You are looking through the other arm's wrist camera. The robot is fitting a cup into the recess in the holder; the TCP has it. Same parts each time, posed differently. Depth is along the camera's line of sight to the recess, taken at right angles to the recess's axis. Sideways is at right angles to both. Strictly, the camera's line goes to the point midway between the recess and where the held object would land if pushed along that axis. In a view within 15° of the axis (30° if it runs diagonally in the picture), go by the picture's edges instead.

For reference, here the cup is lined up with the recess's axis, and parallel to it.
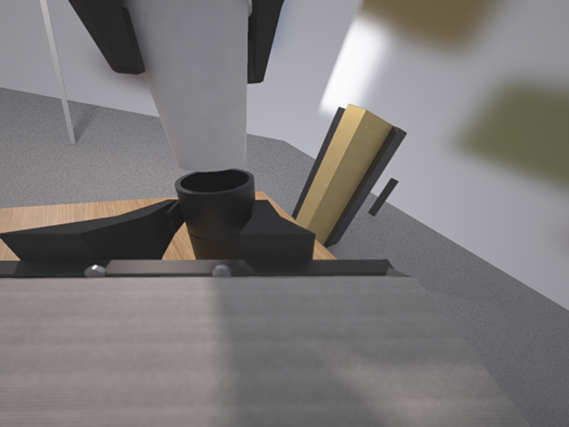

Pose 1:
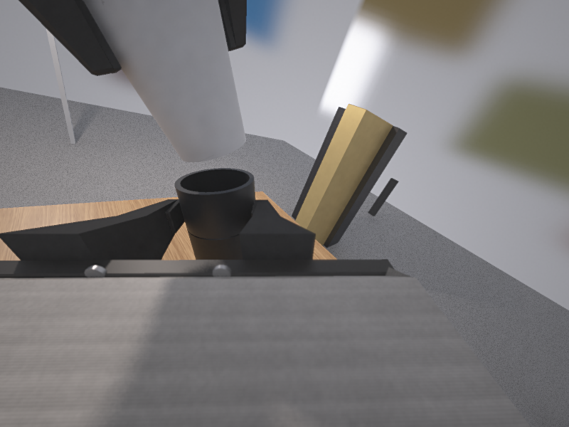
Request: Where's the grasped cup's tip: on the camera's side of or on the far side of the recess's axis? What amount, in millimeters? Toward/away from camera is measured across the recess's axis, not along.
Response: 1.7 mm to the far side
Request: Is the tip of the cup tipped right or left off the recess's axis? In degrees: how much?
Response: 14° right
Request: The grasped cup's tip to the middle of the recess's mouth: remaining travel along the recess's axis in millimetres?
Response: 15.6 mm

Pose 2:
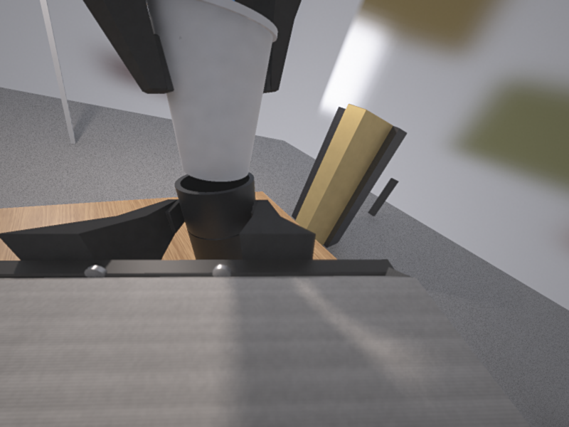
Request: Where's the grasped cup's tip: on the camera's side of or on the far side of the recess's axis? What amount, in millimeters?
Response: 1.8 mm to the far side
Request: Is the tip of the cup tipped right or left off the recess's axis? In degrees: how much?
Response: 8° left
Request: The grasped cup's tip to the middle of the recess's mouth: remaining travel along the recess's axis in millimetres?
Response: 5.0 mm

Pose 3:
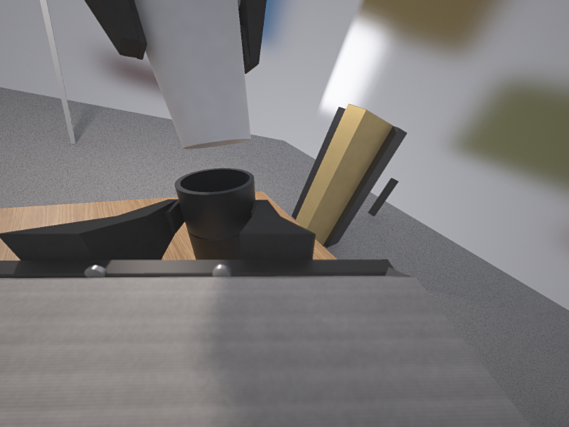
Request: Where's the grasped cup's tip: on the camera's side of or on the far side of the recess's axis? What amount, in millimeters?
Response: 2.2 mm to the far side
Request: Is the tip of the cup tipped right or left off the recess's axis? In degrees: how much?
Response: 5° right
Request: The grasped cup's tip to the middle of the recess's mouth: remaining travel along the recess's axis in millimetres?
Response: 16.9 mm

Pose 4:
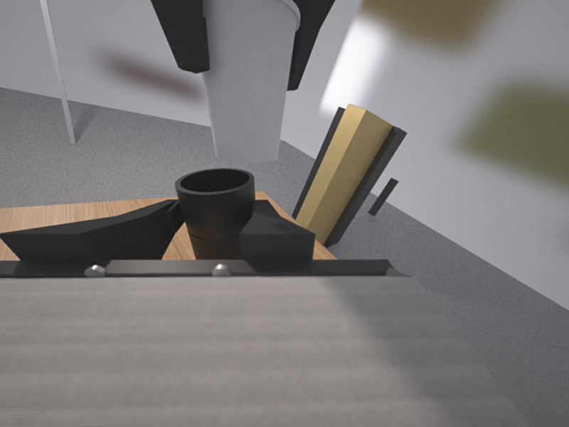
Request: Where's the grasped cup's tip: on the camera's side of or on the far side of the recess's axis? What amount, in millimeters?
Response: 5.1 mm to the far side
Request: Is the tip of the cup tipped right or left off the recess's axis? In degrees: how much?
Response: 4° left
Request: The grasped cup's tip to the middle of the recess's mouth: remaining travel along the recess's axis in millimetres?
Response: 9.4 mm

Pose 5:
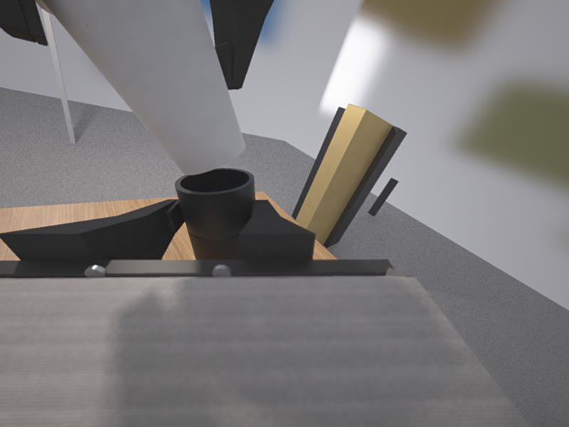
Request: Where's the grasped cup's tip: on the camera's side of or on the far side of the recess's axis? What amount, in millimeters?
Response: 2.2 mm to the camera's side
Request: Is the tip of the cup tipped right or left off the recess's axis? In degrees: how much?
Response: 19° right
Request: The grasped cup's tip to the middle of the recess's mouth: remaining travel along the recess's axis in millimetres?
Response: 11.6 mm

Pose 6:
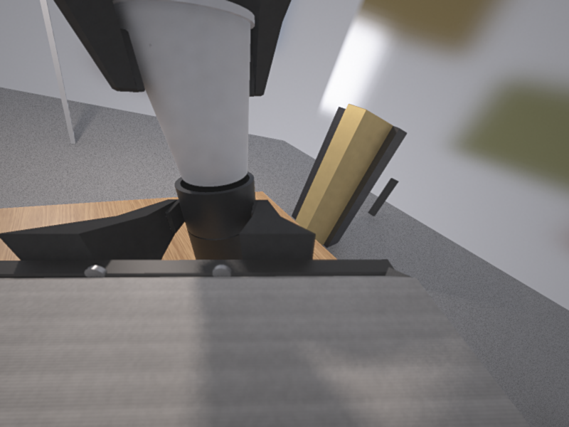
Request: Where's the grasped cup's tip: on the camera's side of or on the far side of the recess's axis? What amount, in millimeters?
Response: 0.2 mm to the far side
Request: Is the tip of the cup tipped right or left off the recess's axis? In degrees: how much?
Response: 1° right
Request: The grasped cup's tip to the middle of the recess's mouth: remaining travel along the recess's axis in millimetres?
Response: 3.8 mm

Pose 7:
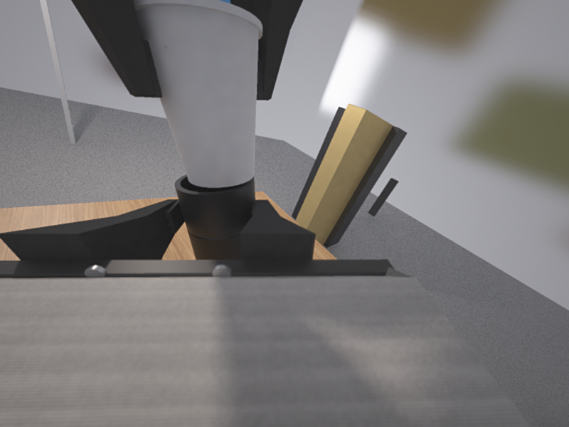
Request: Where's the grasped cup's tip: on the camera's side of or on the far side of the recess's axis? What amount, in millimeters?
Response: 1.6 mm to the camera's side
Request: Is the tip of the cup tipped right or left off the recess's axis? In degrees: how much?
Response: 0°
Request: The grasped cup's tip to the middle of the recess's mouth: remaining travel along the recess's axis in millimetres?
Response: 2.1 mm
